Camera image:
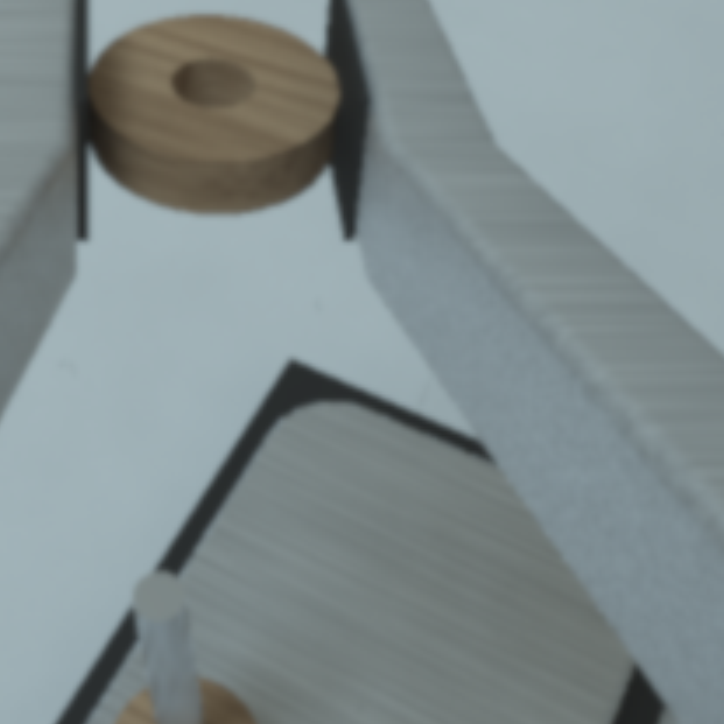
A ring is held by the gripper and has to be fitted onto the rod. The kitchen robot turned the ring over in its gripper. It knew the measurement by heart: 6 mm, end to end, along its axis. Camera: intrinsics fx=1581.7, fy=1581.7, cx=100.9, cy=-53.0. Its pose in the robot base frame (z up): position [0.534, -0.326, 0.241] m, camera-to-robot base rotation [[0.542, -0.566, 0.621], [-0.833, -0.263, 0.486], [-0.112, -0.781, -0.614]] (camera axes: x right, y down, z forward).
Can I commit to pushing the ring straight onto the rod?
No. Swing the ring's top 7° left and 7° towards the camera, pivoting on its bottom. Shift the ring 11.7 mm left and 4.9 mm away from the camera. Then push it straight on.

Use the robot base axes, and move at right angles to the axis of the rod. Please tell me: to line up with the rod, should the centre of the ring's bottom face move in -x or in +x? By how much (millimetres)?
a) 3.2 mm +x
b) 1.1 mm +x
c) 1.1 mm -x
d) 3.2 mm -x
d

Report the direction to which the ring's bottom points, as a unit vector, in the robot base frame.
[-0.16, 0.03, -0.99]

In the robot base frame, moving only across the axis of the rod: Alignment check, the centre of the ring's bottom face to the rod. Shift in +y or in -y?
+y

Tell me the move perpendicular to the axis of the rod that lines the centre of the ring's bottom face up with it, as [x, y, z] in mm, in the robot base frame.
[-3.2, 12.3, 0.0]

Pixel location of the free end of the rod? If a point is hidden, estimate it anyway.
(158, 596)

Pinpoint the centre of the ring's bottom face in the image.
(210, 137)

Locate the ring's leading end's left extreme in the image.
(89, 141)

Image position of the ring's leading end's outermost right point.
(331, 132)

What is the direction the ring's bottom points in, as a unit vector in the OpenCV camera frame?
[0.00, 0.86, 0.52]

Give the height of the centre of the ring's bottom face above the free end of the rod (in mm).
83.2 mm

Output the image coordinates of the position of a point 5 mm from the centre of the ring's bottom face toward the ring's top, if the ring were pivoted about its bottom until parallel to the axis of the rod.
(206, 96)

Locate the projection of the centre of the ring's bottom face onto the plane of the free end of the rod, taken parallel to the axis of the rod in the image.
(258, 621)
